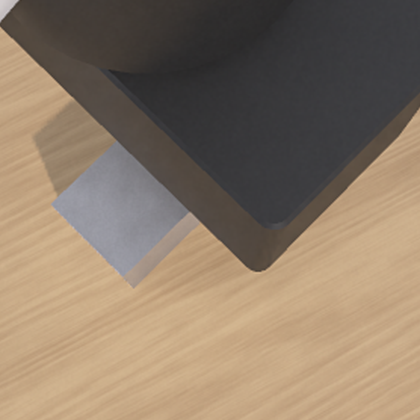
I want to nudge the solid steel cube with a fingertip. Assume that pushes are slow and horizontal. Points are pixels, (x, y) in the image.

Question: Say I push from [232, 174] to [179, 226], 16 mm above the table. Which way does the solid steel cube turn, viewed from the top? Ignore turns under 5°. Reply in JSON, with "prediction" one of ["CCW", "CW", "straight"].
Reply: {"prediction": "CW"}
